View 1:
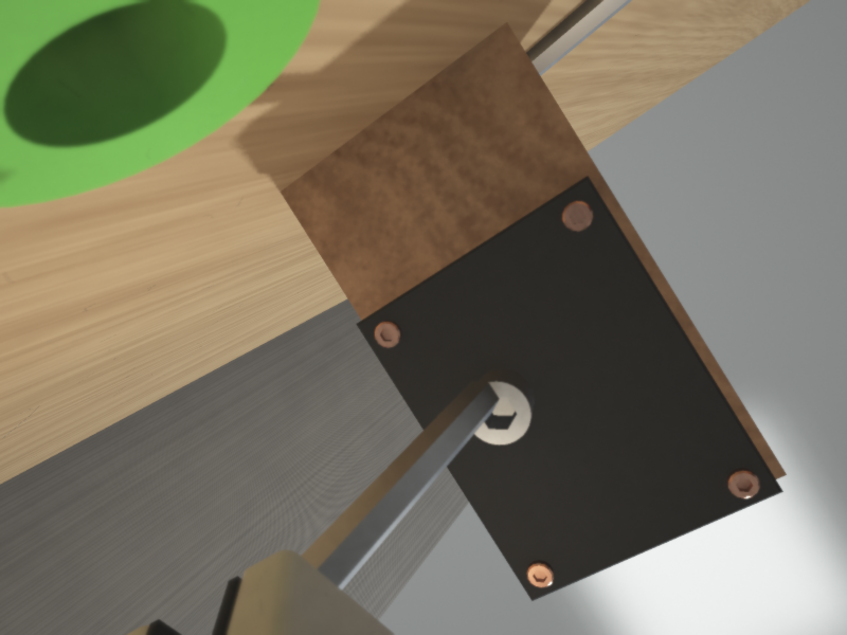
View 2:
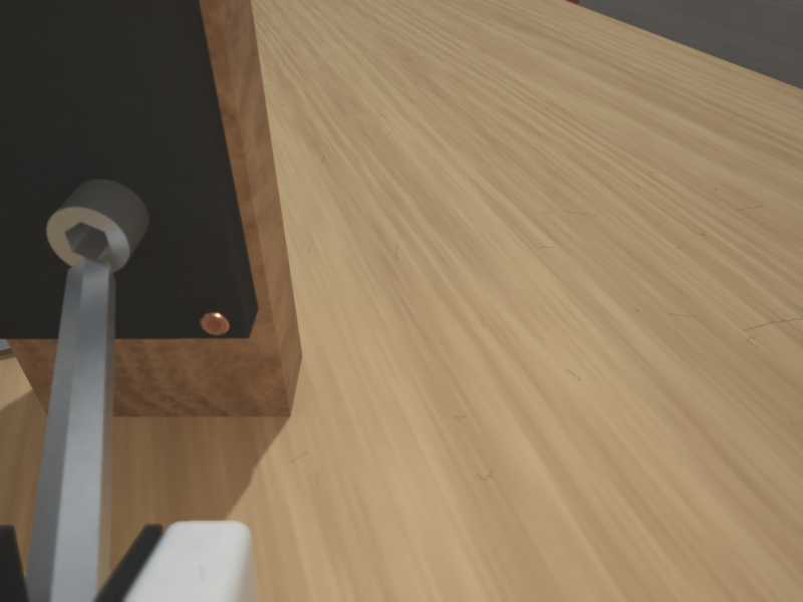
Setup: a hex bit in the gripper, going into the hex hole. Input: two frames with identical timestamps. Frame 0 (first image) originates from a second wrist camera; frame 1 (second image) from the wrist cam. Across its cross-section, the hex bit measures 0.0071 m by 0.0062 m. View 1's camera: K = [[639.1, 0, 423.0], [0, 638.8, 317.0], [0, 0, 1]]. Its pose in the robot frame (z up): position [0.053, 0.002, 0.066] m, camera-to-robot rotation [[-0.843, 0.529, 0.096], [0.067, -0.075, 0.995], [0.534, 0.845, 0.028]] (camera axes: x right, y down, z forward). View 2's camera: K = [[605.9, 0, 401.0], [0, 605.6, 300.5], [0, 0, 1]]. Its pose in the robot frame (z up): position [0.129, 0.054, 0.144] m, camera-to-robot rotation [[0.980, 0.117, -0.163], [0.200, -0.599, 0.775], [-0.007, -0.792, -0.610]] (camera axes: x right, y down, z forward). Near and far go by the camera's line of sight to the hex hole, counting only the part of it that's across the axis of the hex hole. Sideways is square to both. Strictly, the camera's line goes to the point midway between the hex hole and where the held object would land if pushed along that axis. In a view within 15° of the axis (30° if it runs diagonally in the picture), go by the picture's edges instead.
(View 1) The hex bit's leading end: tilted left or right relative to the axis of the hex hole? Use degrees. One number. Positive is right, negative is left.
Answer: 11
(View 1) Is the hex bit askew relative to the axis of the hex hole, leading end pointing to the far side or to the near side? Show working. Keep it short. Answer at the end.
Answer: Leading end at (483, 395)
30 mm back along its center line: (401, 485)
If it were straight, that would be at (453, 456)
The difference has a component of 54.5 px to the far side
At about 6.15 px/mm, that's 54.5 / 6.15 = 8.9 mm
Its tail end leans asin(8.9 / 30) = 17° that way, so its leading end points to the near side
=> Near side
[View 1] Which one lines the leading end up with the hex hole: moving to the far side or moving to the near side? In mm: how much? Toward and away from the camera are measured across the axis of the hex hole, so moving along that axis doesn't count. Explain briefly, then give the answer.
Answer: View 1: leading end at (483, 395), hex hole at (497, 413)
View 2: leading end at (92, 274), hex hole at (88, 242)
Let g be the gap along the axis, d the offset away from view 1's camera, and s the offset to the right in view 1
s ≈ -3.8 mm
In view 1 it looks -2.2 mm out along the axis: 0.34 g + 0.94 d + 0.04 s = -2.2
In view 2 it looks 4.0 mm out along the axis: 0.66 g - 0.74 d - 0.12 s = 4.0
Solving: g = 2.1 mm, d = -2.9 mm
=> 2.9 mm to the far side
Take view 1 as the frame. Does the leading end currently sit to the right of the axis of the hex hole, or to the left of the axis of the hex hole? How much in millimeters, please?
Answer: 3.8 mm left
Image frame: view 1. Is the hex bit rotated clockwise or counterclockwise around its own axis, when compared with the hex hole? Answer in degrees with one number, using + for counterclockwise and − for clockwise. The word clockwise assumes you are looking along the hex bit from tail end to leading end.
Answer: 1
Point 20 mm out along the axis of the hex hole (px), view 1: (482, 452)
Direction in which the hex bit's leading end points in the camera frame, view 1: [0.49, -0.36, 0.79]
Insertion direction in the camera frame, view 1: [0.23, -0.18, 0.96]
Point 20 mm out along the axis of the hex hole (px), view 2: (26, 321)
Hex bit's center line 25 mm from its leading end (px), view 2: (84, 373)
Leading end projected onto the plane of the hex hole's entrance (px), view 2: (97, 266)
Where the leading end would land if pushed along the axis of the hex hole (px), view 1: (484, 392)
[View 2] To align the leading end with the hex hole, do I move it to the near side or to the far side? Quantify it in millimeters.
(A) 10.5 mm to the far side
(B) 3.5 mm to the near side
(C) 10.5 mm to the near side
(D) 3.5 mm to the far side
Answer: B
